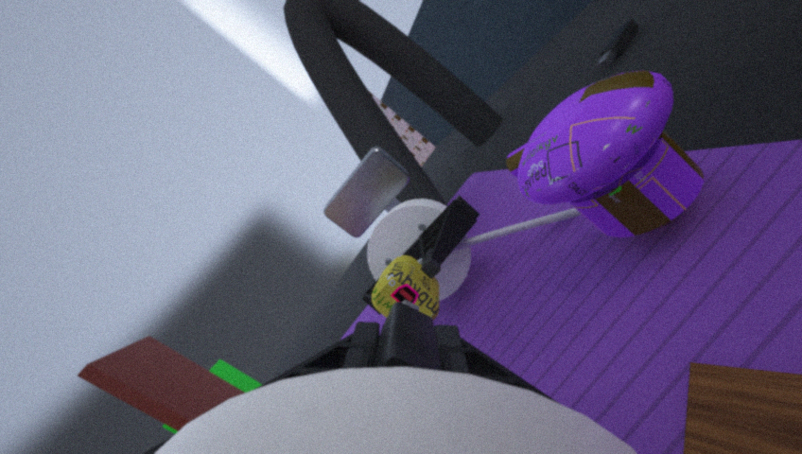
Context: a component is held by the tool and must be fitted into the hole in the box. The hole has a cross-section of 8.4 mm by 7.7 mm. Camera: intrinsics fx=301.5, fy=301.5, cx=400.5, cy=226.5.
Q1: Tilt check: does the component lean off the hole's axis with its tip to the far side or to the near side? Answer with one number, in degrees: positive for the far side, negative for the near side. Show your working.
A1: Tip at (407, 311)
30 mm back along its center line: (406, 352)
If it were straight, that would be at (396, 364)
The difference has a component of 13.0 px to the near side
At about 3.23 px/mm, that's 13.0 / 3.23 = 4.0 mm
Its rear end leans asin(4.0 / 30) = 8° that way, so its tip points to the far side
So: 8
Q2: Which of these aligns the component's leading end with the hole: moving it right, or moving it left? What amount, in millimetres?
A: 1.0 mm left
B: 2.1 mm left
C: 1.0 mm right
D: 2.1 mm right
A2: B
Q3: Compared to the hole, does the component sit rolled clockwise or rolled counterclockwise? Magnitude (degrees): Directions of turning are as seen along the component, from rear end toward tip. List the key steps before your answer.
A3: Across its tip, its midline runs from (397, 306) to (417, 316)
Matched to the hole, that would run from (399, 304) to (415, 318)
So it's rolled about 16° counterclockwise
So: Counterclockwise, 16 deg
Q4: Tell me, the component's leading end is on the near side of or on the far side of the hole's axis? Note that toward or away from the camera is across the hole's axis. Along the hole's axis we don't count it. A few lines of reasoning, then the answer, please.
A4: Tip at (407, 311), hole at (405, 295)
Gap along the axis ≈ 20.9 mm
Pushed straight in, it lands at (412, 288)
Its miss has a component of 9.0 px to the near side
Scale that way ≈ 2.12 px/mm
Offset = 9.0 / 2.12 = 4.2 mm
So: Near side
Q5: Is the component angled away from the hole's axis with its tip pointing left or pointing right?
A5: Left
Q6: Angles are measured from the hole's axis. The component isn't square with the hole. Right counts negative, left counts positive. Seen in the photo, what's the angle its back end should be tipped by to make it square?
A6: 4°
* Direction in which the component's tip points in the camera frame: [0.03, -0.09, 1.00]
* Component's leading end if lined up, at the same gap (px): (399, 320)
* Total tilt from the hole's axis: 9 deg
